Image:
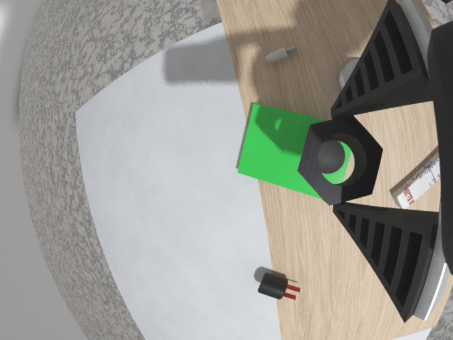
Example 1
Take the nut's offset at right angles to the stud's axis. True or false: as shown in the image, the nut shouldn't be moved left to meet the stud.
False
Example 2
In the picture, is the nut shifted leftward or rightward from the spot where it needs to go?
It's shifted rightward.
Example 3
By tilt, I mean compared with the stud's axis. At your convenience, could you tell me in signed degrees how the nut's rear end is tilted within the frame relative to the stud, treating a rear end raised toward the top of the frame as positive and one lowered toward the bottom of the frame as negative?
+8°
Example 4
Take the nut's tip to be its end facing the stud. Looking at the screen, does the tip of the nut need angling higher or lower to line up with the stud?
Higher
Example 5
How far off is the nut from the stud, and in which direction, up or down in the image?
3 mm down
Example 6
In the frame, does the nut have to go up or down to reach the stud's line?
It has to go up in the frame.
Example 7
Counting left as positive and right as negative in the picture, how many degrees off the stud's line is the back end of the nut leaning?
-4°
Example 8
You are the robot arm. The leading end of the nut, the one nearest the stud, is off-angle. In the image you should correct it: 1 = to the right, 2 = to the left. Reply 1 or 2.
1
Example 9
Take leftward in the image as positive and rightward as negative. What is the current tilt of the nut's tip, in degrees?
4°
